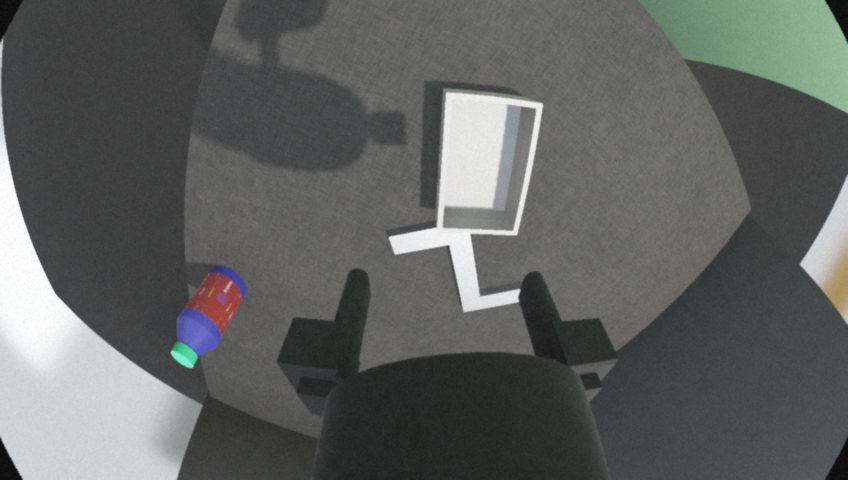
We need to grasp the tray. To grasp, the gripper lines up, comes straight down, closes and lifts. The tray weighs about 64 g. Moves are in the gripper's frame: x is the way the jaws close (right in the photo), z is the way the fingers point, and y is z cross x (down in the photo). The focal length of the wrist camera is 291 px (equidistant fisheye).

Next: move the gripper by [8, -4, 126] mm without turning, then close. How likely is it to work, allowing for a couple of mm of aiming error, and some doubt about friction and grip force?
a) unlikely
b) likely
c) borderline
b

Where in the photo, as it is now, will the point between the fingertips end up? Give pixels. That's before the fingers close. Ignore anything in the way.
[447, 165]
